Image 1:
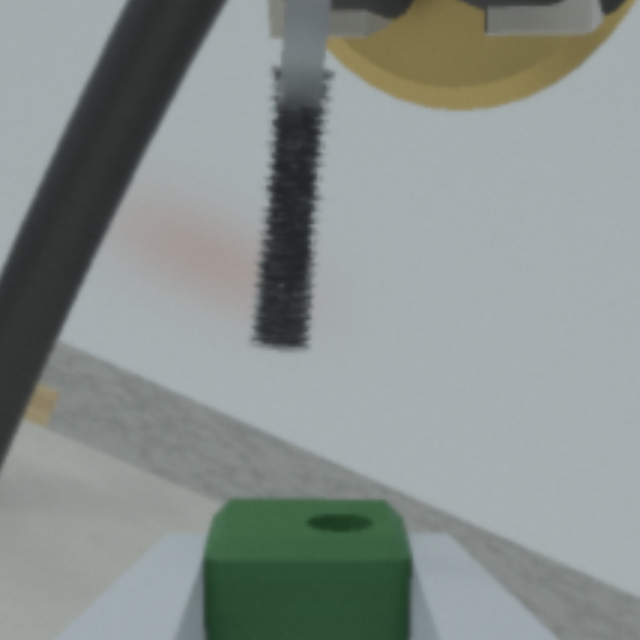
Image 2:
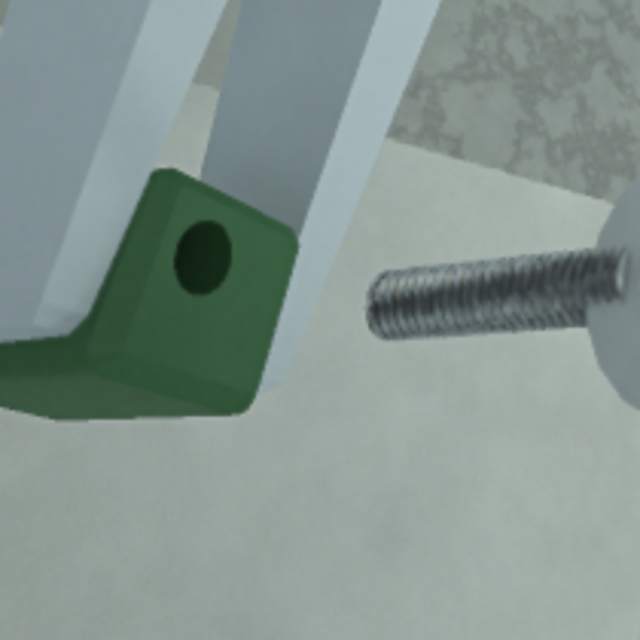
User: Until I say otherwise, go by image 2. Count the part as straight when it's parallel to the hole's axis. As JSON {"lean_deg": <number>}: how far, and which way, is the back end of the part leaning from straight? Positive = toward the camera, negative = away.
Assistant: {"lean_deg": 5}
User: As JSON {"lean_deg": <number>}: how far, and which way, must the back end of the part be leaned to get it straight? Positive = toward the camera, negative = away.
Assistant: {"lean_deg": -5}
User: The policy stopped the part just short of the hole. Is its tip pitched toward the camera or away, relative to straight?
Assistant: Its tip is pitched away from the camera.
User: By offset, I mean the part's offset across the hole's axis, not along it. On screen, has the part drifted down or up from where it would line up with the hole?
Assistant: Down
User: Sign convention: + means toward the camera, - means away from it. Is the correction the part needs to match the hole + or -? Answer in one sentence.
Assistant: The correction is +.
